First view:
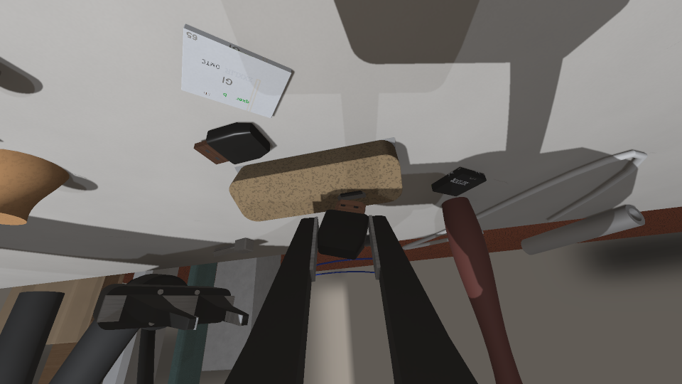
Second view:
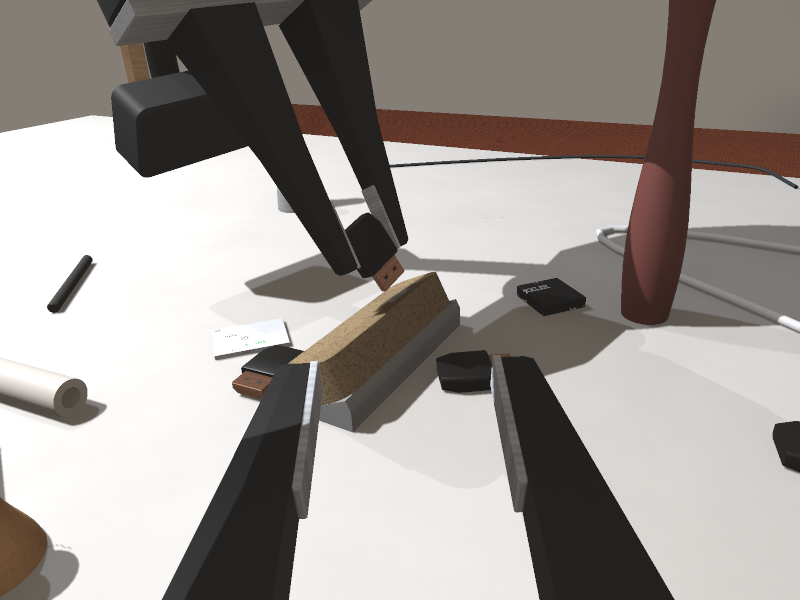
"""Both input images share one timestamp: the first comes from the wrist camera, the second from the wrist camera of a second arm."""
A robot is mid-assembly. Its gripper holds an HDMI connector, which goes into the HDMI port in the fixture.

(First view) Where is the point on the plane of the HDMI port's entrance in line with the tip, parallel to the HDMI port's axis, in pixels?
(351, 195)
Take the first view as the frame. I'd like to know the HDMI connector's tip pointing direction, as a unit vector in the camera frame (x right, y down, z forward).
[0.23, -0.63, 0.75]
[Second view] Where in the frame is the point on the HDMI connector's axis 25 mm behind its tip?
(360, 232)
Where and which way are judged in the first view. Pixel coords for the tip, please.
(351, 203)
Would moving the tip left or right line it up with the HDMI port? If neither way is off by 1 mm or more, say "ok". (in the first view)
ok
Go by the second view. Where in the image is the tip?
(392, 281)
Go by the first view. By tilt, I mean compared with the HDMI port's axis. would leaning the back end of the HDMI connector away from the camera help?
no
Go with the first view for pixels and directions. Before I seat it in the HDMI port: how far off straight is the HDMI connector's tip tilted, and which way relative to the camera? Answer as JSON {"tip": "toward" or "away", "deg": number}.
{"tip": "toward", "deg": 3}
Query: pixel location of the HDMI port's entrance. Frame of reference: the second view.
(398, 295)
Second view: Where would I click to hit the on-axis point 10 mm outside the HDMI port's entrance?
(388, 274)
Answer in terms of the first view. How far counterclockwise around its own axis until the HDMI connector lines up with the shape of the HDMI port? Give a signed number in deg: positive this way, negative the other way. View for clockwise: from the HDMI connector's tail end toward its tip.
11
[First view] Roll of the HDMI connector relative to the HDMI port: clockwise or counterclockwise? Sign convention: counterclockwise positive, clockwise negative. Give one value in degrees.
-11
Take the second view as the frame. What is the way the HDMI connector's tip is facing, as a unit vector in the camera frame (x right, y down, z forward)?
[0.51, 0.79, 0.34]
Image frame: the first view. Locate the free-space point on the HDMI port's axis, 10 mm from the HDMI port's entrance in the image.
(351, 208)
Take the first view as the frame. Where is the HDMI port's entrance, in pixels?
(351, 195)
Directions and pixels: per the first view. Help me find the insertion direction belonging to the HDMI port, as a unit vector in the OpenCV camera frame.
[0.03, -0.60, 0.80]
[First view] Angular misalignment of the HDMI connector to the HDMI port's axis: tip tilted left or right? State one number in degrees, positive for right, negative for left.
12
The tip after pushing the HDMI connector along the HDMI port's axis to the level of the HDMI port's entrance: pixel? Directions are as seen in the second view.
(398, 295)
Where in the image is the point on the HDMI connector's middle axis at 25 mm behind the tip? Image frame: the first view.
(339, 244)
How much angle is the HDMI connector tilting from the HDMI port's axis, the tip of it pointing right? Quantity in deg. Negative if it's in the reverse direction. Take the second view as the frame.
7
